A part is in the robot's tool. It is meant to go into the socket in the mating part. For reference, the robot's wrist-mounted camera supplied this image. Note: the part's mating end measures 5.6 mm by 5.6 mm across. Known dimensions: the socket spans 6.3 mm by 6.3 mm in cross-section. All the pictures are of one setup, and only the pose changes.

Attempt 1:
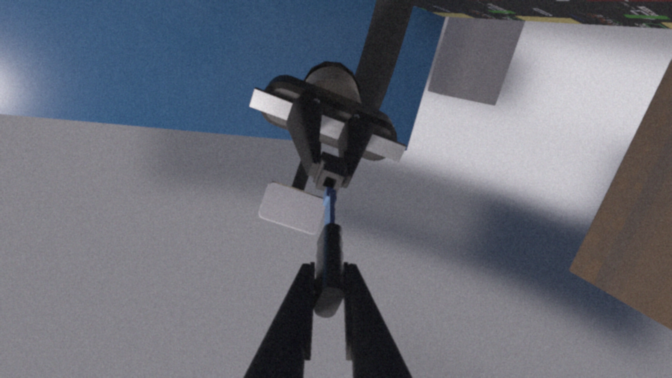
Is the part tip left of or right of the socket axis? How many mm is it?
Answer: 0.0 mm
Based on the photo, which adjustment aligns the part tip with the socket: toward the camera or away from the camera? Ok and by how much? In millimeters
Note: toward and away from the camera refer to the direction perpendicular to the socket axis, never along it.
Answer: Away, 0.2 mm

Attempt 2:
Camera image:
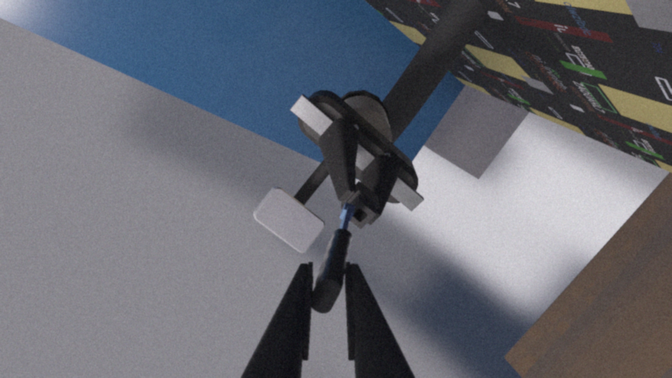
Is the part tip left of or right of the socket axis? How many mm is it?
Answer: Left, 6.2 mm
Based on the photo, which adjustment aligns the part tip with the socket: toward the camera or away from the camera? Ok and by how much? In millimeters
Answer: Away, 4.3 mm

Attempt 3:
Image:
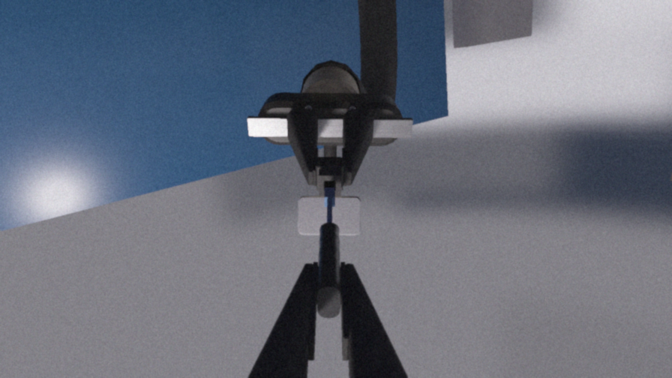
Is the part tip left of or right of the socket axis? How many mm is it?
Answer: 0.0 mm
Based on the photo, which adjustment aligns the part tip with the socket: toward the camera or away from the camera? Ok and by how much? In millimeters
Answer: 0.0 mm

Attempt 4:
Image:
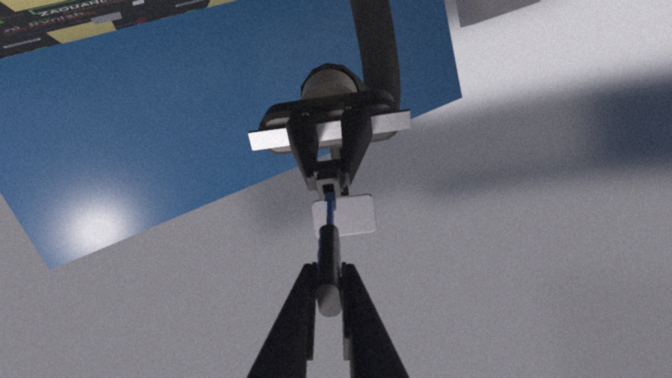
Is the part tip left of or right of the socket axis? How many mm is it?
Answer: Right, 1.2 mm
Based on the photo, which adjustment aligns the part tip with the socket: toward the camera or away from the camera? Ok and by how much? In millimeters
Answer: Away, 0.5 mm

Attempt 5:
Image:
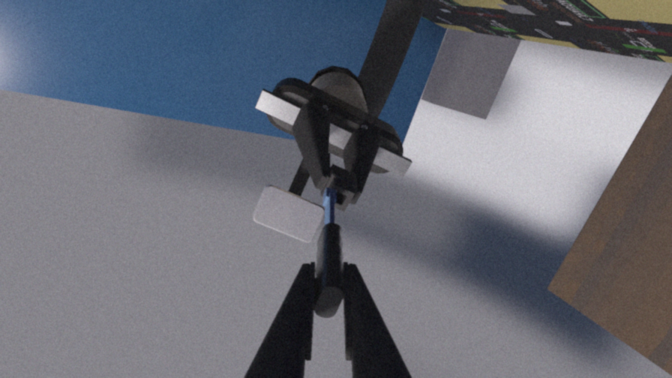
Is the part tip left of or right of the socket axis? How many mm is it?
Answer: Left, 5.0 mm
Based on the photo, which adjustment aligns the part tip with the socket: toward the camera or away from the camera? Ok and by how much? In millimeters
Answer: Away, 3.8 mm
